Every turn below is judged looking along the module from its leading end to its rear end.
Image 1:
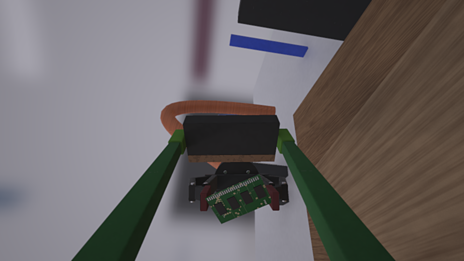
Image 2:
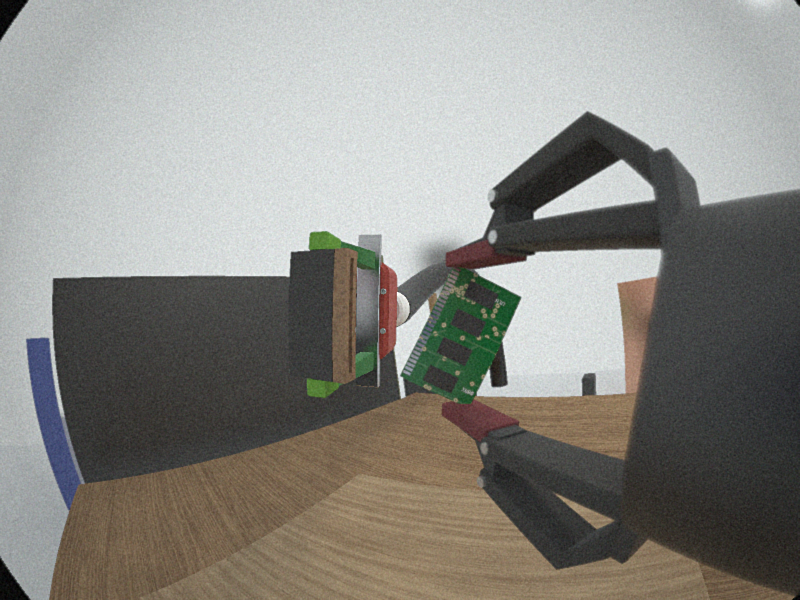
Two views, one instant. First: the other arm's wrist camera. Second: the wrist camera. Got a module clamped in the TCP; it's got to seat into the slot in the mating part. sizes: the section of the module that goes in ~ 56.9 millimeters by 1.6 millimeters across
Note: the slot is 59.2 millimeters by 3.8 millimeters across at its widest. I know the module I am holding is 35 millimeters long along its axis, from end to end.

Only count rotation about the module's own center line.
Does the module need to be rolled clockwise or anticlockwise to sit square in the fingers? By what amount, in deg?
clockwise, 3.6 degrees
